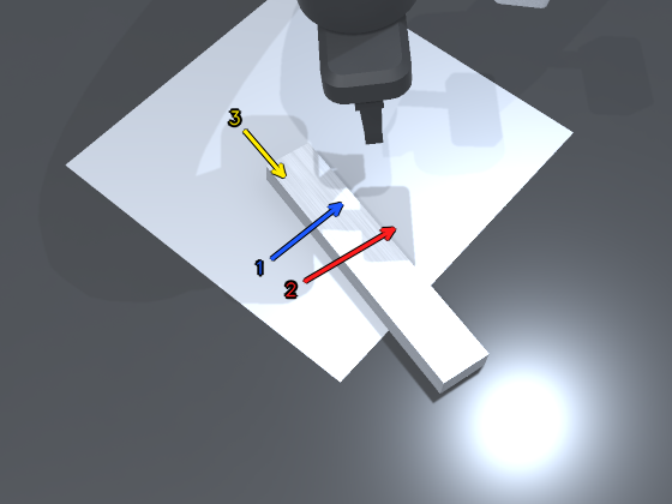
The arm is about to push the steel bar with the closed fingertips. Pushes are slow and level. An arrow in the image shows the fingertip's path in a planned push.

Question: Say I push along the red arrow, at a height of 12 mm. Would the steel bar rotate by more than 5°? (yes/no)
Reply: yes
